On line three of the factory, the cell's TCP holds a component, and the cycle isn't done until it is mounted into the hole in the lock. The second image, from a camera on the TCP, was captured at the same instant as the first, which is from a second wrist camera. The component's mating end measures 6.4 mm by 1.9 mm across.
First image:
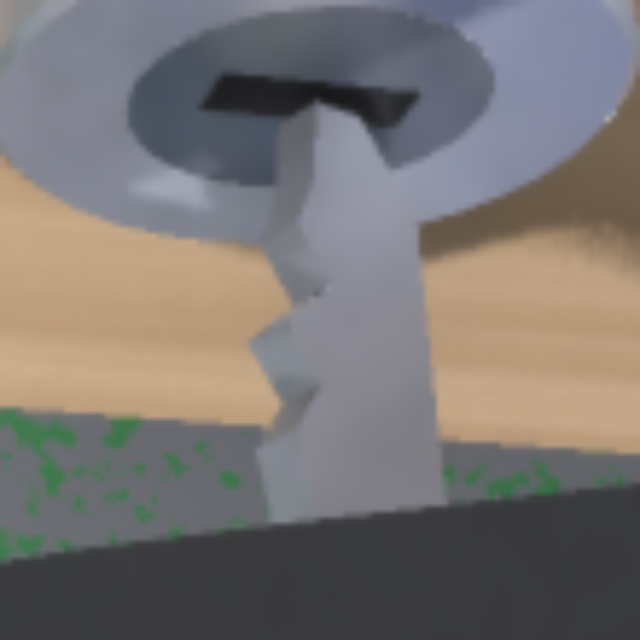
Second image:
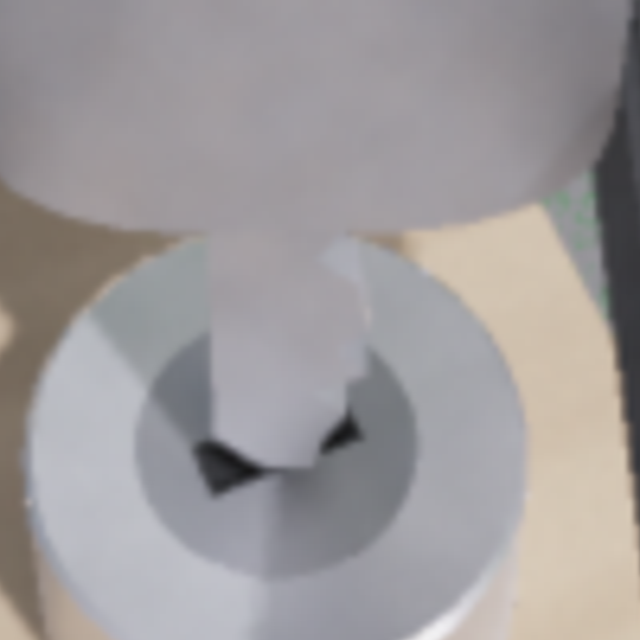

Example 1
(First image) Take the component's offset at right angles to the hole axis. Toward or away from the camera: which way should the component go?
Away from the camera
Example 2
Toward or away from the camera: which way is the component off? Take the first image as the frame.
Toward the camera
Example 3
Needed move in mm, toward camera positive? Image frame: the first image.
-1.1 mm
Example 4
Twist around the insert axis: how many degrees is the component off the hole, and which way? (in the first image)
23°, clockwise
